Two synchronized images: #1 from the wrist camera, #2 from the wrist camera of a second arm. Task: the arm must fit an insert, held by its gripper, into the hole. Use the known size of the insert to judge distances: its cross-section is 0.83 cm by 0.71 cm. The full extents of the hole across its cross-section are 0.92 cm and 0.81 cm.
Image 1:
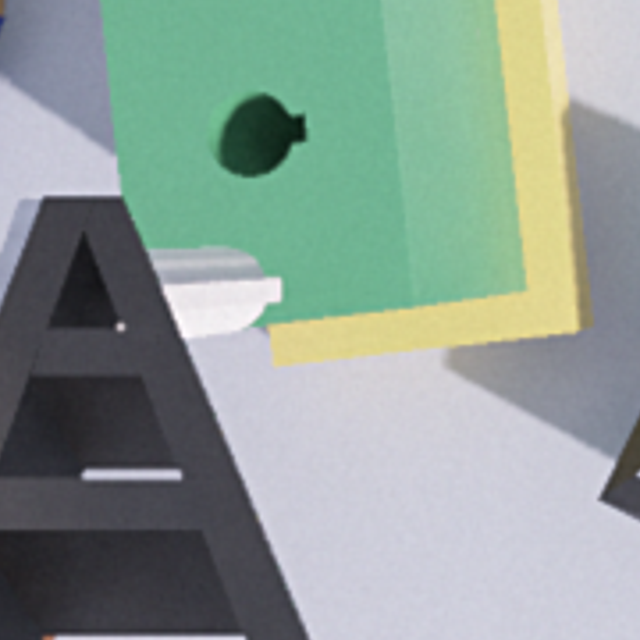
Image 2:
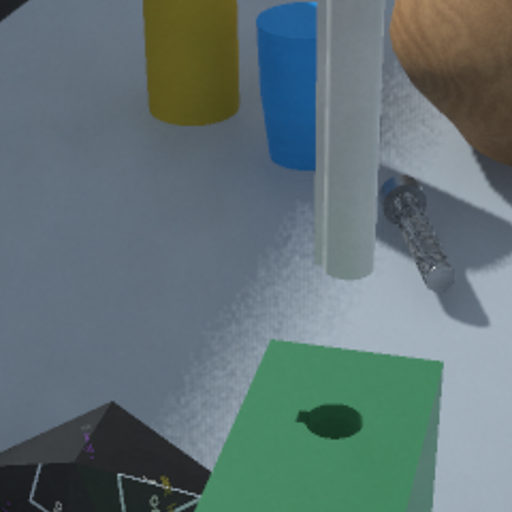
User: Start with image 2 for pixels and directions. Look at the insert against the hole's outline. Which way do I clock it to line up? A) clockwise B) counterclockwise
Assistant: B
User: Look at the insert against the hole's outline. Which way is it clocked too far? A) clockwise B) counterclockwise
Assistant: A
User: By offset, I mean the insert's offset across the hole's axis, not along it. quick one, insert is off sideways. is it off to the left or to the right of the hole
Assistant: to the right
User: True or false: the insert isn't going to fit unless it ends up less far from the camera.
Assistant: True
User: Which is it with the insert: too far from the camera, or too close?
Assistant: Too far from the camera, 14.2 mm.
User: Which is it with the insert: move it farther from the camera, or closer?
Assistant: Move it closer to the camera, 14.2 mm.
